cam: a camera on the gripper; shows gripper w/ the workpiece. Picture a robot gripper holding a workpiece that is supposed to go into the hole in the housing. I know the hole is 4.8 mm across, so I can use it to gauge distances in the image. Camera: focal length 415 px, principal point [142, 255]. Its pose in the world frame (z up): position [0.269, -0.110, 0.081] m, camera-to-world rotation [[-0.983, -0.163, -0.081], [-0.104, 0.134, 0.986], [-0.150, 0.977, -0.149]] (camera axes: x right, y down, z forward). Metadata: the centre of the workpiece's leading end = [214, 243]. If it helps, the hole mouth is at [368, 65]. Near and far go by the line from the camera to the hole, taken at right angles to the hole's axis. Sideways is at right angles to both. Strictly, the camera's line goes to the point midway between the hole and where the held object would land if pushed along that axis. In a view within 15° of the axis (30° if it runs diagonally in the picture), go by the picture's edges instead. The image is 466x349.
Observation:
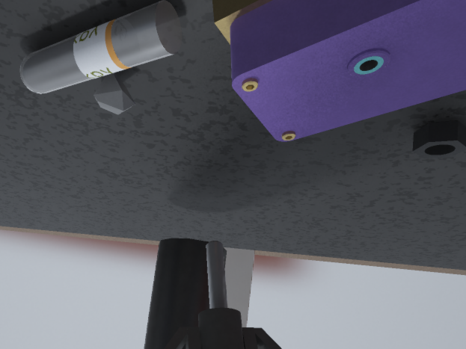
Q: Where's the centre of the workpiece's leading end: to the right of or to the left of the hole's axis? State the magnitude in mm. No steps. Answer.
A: left, 41.4 mm
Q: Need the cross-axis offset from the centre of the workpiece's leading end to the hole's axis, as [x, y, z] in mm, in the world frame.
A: [-47.9, 2.3, -5.4]
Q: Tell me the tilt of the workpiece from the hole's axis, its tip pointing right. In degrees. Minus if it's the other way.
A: -5
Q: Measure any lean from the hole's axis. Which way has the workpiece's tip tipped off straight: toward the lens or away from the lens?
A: Away from the lens, by 11°.
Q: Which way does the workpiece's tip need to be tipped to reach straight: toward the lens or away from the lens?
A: Toward the lens, by 11°.
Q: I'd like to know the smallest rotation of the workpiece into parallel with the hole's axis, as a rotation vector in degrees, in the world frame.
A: [-12, -1, -2]
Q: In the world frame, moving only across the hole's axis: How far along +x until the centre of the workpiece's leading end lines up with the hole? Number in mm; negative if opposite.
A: -47.9
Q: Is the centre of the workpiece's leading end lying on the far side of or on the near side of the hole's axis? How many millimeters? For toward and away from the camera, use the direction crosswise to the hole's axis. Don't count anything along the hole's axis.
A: near side, 24.9 mm
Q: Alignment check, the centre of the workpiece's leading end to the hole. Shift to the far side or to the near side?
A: far side
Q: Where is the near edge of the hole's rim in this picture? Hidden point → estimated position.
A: [369, 60]
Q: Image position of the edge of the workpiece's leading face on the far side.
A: [215, 245]
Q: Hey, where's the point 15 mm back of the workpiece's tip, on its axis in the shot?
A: [218, 301]
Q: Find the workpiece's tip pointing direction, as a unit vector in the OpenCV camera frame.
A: [0.01, -0.90, 0.44]
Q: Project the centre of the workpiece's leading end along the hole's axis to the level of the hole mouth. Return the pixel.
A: [209, 43]
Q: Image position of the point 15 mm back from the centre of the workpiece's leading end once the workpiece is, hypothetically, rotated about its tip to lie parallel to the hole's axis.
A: [215, 305]
